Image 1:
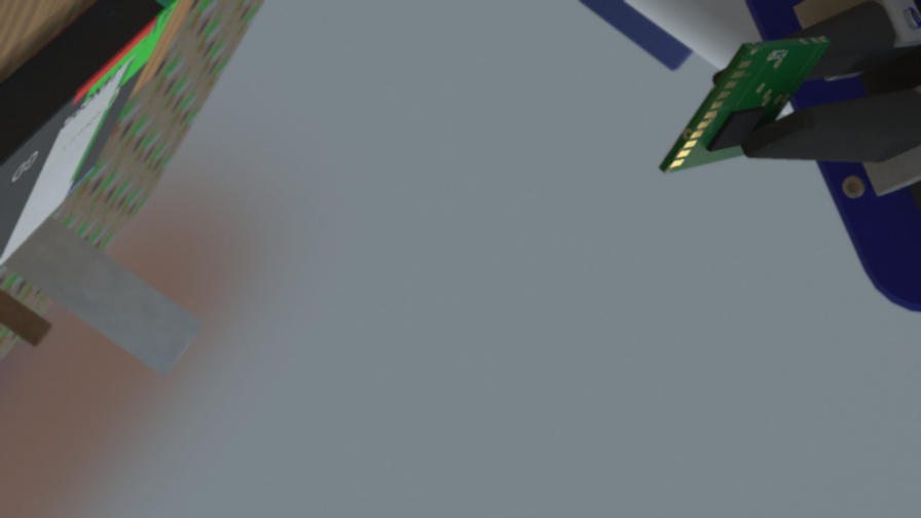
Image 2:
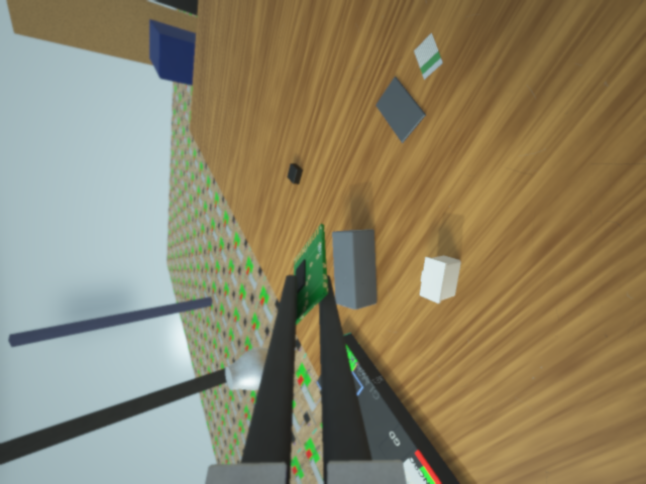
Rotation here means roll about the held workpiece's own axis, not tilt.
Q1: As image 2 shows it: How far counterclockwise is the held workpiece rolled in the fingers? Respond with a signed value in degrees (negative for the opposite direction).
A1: -27.8

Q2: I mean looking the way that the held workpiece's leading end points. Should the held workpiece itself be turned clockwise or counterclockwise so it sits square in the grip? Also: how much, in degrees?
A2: Counterclockwise, 27.8 deg
